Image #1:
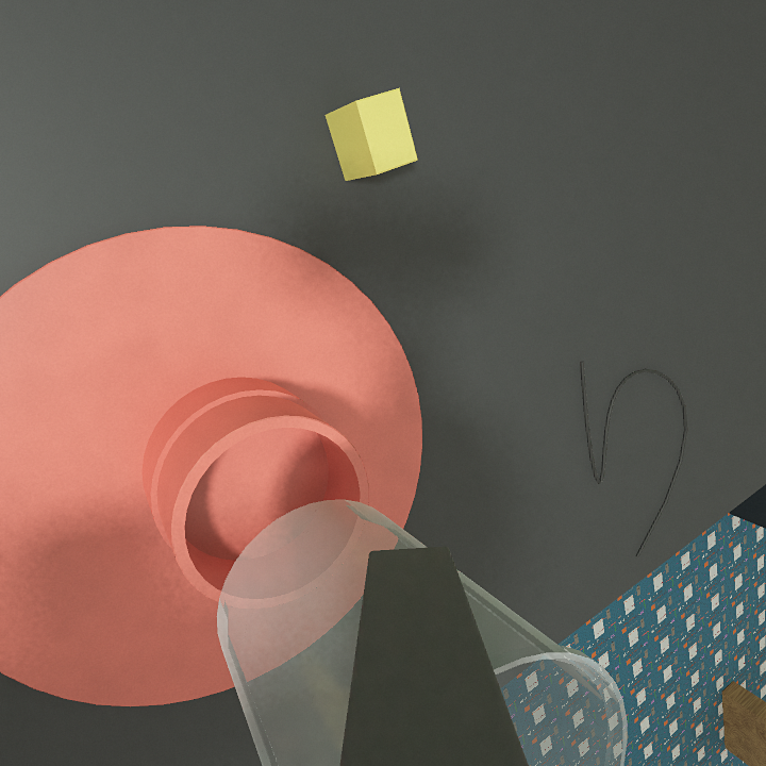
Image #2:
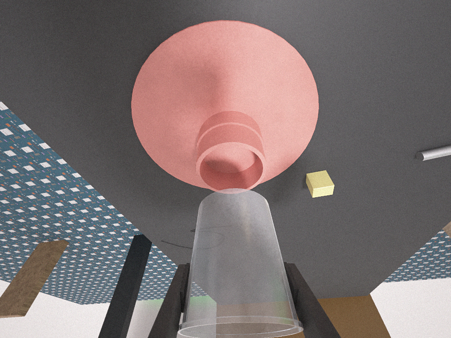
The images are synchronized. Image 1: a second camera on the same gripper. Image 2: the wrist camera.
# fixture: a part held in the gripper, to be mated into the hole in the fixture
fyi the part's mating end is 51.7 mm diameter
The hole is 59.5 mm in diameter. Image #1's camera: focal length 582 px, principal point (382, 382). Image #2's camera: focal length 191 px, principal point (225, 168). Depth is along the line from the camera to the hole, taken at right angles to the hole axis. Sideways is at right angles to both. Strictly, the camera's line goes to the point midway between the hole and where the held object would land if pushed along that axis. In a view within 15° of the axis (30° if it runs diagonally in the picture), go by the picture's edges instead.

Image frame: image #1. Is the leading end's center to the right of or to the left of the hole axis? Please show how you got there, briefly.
Leading end at (319, 595), hole at (278, 514)
Gap along the axis ≈ 47.4 mm
Pushed straight in, it lands at (262, 519)
Its miss has a component of 15.4 px left
Scale that way ≈ 3.2 px/mm
Offset = 15.4 / 3.2 = 4.8 mm
Answer: left
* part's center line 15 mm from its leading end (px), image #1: (344, 629)
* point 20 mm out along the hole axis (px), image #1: (300, 541)
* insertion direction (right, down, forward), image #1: [-0.48, -0.21, 0.85]
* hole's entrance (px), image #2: (231, 171)
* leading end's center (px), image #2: (233, 210)
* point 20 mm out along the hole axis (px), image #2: (232, 187)
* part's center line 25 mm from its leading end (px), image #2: (235, 243)
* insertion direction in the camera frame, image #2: [-0.01, -0.69, 0.72]
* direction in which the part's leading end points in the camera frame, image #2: [-0.01, -0.69, 0.72]
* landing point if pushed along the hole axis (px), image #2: (231, 167)

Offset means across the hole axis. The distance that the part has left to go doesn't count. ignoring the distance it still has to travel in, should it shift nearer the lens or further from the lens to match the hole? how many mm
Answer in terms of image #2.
further from the lens, 5.4 mm

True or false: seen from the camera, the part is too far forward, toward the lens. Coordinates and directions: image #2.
True
